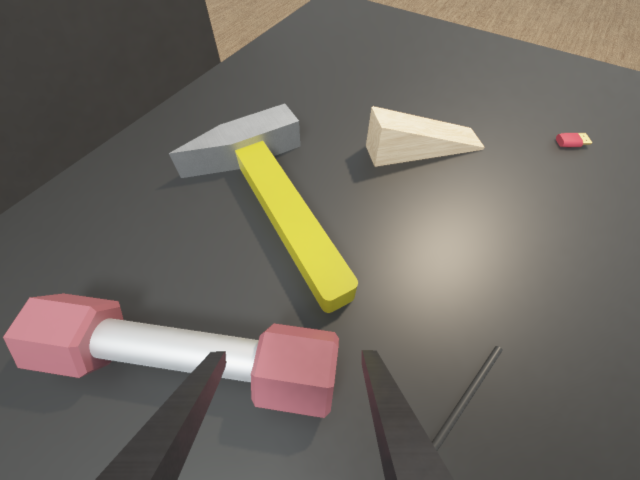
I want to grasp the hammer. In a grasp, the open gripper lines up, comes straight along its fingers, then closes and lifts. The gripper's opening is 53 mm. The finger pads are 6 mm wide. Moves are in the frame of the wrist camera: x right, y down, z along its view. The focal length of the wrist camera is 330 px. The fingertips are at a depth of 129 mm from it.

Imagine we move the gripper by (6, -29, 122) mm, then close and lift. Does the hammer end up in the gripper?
No.

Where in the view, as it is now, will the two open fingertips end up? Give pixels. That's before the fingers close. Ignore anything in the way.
(279, 262) and (348, 261)

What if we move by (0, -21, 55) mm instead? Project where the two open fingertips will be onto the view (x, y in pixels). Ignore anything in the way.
(254, 284) and (349, 283)

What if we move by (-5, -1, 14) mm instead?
(223, 342) and (345, 341)

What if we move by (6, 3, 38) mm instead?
(260, 337) and (364, 336)
